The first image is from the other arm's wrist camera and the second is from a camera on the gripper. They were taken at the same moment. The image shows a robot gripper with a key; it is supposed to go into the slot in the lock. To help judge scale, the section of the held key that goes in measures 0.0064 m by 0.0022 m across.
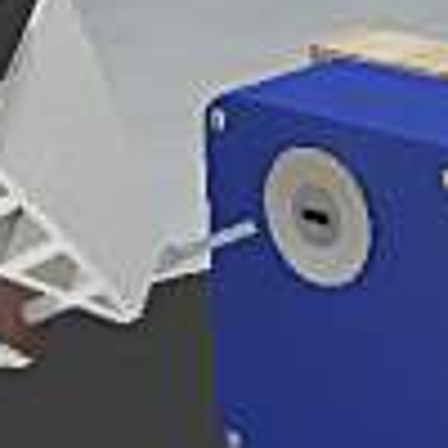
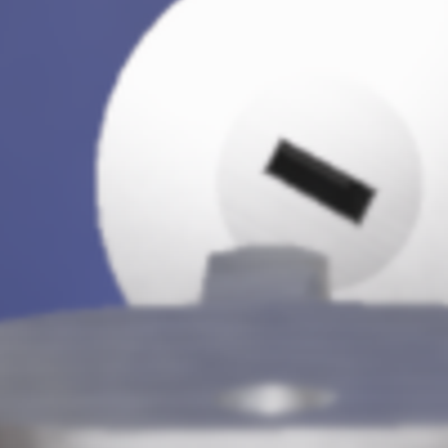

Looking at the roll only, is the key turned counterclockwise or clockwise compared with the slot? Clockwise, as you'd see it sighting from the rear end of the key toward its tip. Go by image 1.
counterclockwise
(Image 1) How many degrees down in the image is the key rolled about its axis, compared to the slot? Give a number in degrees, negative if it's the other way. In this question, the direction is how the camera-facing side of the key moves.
-29
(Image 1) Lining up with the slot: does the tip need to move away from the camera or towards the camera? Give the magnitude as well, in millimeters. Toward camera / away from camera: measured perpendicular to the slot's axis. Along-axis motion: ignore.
2.8 mm away
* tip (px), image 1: (250, 227)
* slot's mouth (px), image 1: (316, 216)
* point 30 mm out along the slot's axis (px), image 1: (198, 262)
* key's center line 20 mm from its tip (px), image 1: (167, 259)
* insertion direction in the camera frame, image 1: [0.82, -0.29, 0.49]
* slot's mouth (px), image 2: (319, 180)
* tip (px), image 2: (271, 266)
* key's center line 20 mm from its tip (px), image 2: (272, 333)
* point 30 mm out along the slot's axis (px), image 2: (334, 248)
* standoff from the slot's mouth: 18.5 mm
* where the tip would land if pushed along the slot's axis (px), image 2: (271, 221)
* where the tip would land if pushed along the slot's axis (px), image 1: (321, 200)
